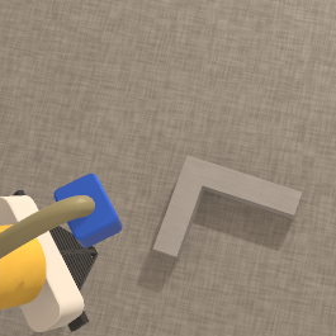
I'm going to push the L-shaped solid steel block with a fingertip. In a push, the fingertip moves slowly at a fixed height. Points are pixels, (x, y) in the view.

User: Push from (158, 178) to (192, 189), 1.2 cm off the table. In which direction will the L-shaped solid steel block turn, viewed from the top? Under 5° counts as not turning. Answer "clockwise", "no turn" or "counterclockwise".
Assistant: no turn
